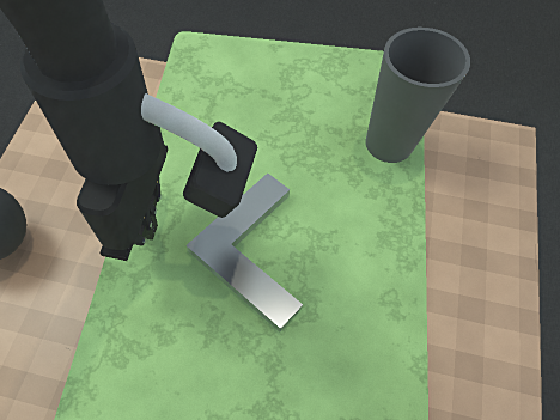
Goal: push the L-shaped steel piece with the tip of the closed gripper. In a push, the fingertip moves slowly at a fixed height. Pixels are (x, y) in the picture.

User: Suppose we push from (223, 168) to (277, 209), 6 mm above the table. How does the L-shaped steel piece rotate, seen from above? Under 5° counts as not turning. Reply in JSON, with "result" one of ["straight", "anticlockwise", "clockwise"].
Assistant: {"result": "clockwise"}
